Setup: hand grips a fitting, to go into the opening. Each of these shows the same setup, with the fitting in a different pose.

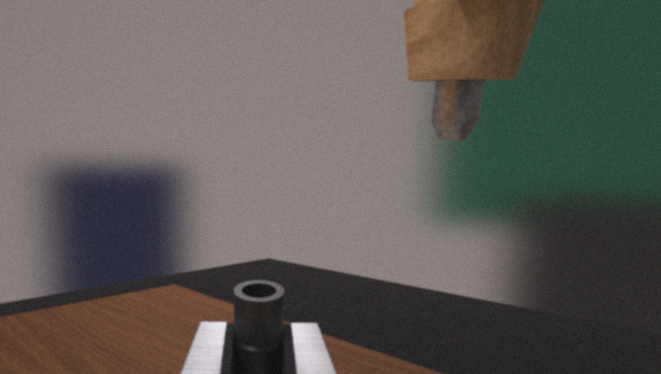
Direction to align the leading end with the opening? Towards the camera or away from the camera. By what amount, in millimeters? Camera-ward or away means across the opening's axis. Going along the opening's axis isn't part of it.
Away, 3.4 mm
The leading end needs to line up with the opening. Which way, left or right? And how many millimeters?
Left, 30.3 mm
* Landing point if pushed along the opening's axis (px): (428, 314)

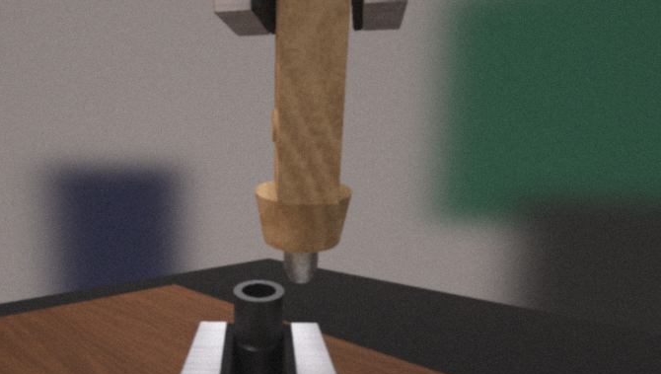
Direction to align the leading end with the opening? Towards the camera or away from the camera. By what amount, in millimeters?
Towards, 1.0 mm
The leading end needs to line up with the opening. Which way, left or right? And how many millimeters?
Left, 7.9 mm
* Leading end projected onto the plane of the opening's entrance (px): (299, 289)

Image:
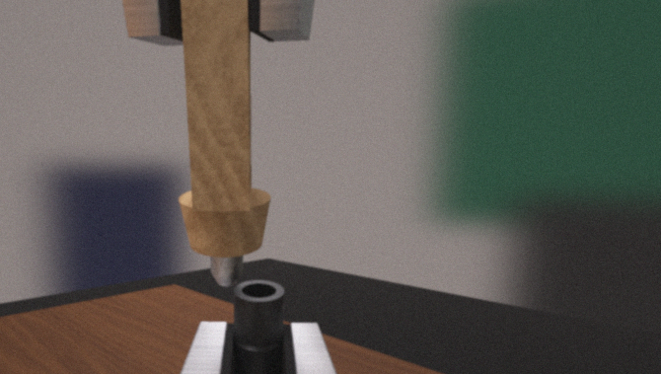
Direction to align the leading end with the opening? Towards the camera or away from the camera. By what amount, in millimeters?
Towards, 3.5 mm
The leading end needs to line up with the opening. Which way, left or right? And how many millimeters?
Right, 6.2 mm
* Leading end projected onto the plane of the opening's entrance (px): (227, 283)

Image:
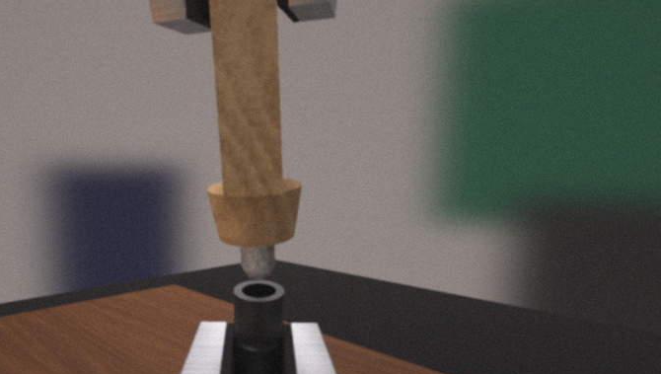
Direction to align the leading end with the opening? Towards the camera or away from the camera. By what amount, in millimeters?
0.0 mm
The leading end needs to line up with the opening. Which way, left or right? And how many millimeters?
0.0 mm
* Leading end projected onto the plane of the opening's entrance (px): (258, 290)

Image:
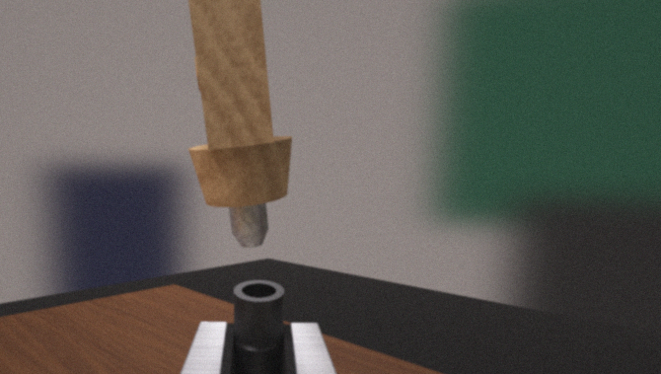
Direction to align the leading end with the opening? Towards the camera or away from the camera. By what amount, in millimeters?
Away, 4.6 mm
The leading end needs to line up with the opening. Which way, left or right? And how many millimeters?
Right, 1.3 mm
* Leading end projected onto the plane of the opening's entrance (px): (251, 300)

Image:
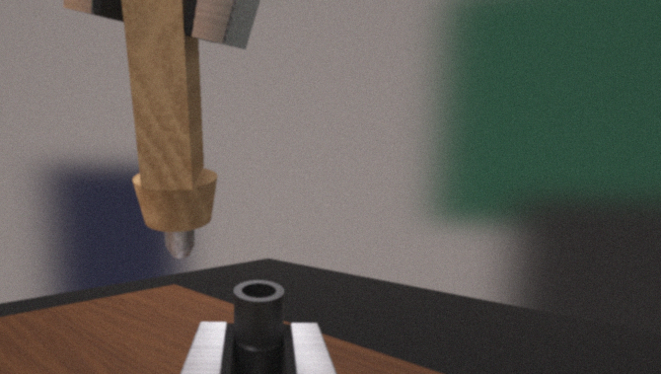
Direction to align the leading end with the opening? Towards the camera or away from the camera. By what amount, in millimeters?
Towards, 14.2 mm
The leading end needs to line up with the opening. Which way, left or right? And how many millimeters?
Right, 15.9 mm
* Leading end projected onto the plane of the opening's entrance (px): (181, 266)

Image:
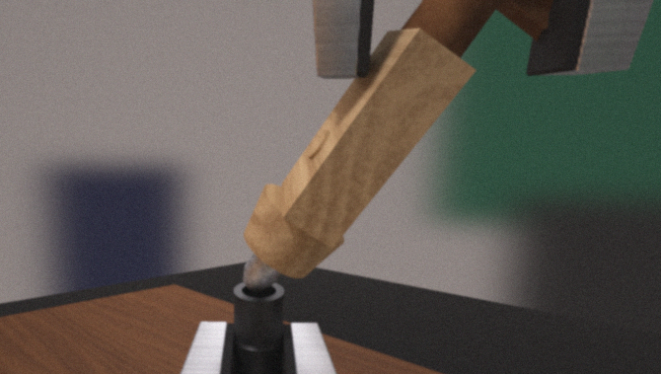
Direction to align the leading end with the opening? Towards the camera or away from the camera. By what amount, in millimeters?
0.0 mm
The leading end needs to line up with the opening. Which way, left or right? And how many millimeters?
Right, 1.4 mm
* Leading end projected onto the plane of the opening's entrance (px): (251, 290)

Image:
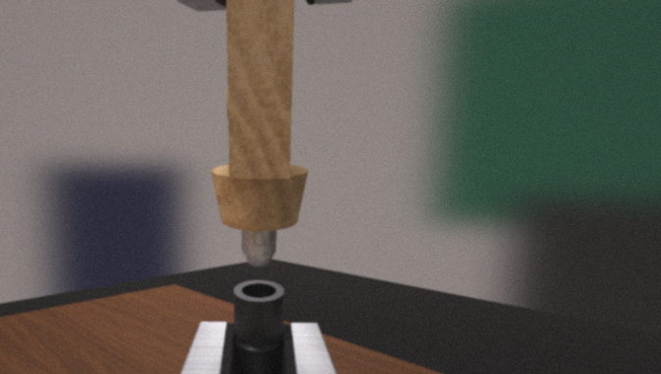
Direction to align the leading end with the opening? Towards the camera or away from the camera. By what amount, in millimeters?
0.0 mm
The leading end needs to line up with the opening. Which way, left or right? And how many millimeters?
0.0 mm
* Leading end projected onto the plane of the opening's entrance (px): (258, 290)
